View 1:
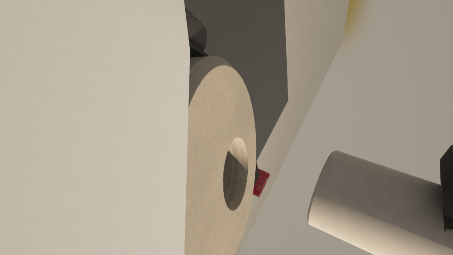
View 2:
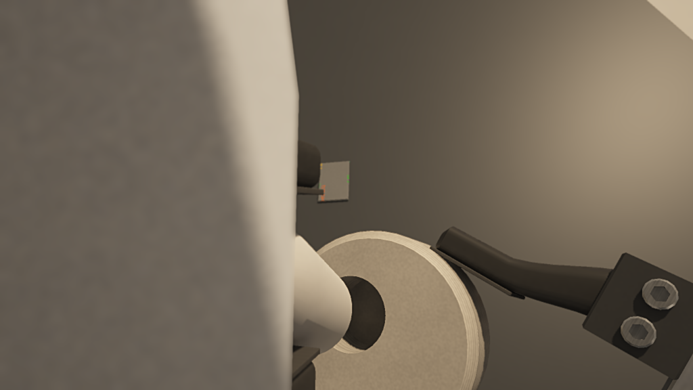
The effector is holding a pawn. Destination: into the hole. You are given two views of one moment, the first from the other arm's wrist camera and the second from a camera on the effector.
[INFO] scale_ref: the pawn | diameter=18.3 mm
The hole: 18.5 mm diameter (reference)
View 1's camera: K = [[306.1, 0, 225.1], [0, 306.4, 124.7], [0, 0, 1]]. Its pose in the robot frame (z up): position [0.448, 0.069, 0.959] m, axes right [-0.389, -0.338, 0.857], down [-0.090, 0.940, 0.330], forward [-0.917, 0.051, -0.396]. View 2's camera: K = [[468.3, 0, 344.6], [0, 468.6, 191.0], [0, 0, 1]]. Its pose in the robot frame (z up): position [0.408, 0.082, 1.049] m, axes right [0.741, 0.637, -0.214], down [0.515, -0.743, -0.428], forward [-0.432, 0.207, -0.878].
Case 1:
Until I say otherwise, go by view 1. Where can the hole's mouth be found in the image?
[236, 173]

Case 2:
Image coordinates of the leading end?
[321, 186]

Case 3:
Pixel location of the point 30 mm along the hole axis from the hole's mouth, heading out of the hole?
[365, 185]

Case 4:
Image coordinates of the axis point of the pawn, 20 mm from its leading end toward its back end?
[417, 224]

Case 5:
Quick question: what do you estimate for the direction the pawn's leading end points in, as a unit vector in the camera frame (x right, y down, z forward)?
[-0.84, -0.30, 0.46]

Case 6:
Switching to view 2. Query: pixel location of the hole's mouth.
[350, 314]

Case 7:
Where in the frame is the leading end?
[308, 309]

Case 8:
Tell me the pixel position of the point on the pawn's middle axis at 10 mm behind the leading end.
[295, 302]

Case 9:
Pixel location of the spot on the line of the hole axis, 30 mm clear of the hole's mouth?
[285, 320]

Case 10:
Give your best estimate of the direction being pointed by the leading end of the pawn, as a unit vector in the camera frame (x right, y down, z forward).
[0.18, 0.37, 0.91]

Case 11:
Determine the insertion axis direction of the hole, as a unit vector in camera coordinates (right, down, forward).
[0.41, 0.19, 0.89]

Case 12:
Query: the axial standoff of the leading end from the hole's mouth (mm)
20.7 mm

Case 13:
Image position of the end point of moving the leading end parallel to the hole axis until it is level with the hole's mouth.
[349, 307]

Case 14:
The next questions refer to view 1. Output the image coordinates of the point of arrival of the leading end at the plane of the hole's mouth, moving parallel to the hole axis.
[238, 178]

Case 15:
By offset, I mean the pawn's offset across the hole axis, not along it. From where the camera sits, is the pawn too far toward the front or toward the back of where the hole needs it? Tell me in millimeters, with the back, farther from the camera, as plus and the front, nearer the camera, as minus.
+1.2 mm

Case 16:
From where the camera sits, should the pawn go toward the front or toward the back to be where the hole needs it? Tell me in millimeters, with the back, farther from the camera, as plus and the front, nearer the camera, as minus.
-1.2 mm

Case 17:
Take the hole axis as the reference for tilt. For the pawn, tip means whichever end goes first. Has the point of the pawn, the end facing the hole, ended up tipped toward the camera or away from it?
Away from it

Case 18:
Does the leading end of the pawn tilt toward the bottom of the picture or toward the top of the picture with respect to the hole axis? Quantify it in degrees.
Up, 16.5°

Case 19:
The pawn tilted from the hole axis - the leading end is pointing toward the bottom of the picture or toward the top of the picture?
Up
